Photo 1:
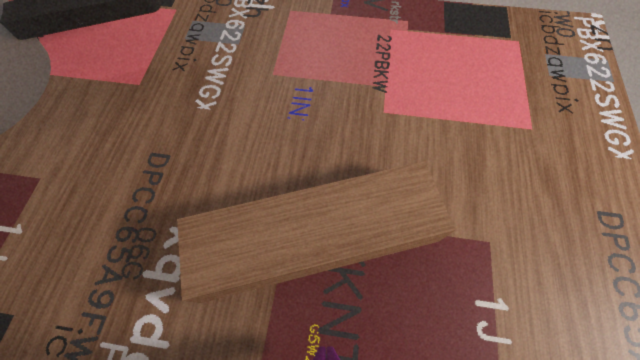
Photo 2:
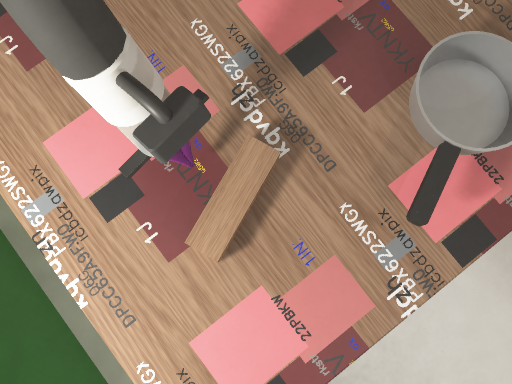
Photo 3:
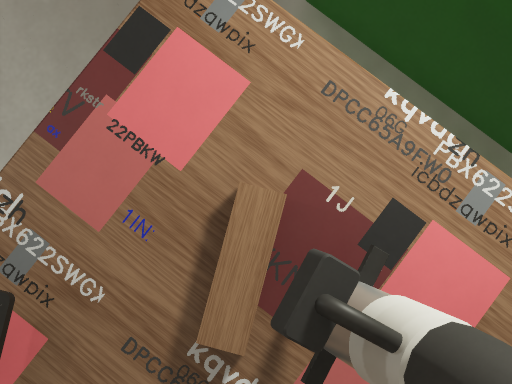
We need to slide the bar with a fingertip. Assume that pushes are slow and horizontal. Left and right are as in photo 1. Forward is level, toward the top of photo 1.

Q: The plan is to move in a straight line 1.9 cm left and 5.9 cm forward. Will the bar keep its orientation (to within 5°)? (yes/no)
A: no

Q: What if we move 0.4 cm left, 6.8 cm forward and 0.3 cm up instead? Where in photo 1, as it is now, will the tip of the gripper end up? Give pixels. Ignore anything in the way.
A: (317, 217)

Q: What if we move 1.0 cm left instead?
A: (306, 354)
